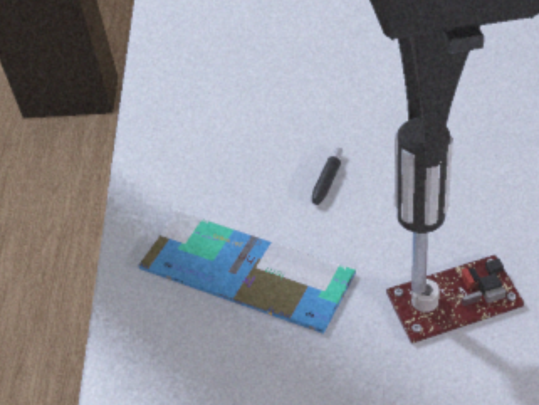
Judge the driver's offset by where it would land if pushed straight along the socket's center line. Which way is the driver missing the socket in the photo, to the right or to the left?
It's missing it to the left.
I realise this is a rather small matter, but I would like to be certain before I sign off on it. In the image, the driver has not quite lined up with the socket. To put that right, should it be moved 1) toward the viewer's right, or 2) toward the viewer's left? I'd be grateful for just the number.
1
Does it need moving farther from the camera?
Yes.
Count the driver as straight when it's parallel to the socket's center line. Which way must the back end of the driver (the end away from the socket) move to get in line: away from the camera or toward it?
Toward it
